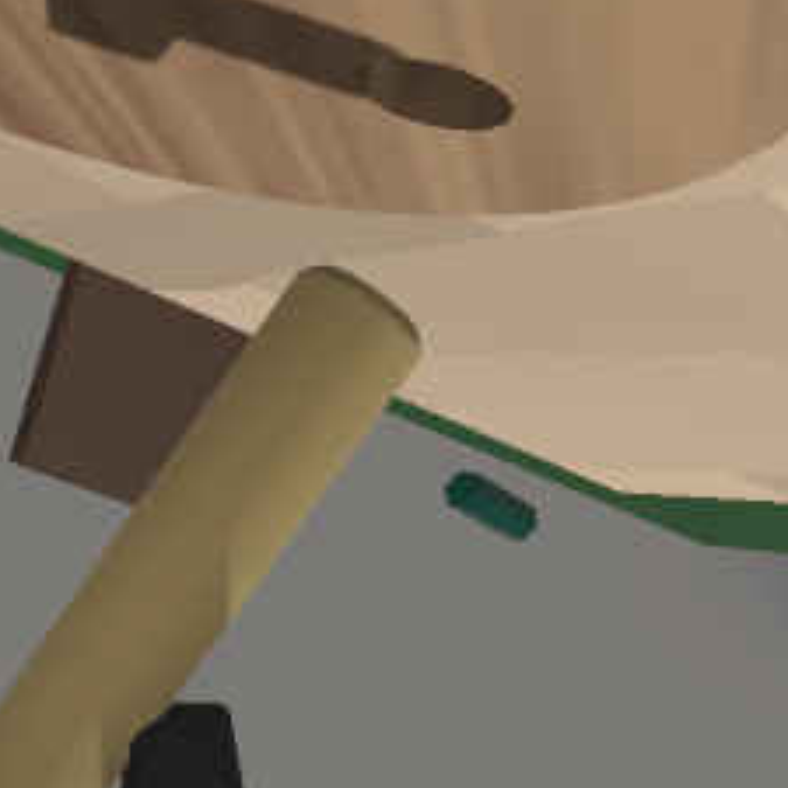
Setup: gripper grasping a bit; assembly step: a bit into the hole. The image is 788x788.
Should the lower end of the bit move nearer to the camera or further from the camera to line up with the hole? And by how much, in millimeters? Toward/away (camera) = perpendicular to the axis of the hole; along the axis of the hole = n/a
Nearer, 0.6 mm
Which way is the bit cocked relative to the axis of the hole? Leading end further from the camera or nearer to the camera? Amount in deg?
Nearer, 1°
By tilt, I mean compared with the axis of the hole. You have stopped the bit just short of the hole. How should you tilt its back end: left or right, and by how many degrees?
Right, 18°
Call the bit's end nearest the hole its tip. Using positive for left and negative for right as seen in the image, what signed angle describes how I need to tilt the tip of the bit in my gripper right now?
18°
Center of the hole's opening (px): [432, 95]
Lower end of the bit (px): [368, 301]
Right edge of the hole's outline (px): [512, 116]
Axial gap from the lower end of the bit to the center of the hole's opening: 11.9 mm
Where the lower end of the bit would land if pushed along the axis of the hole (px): [435, 100]
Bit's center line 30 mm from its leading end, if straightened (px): [212, 774]
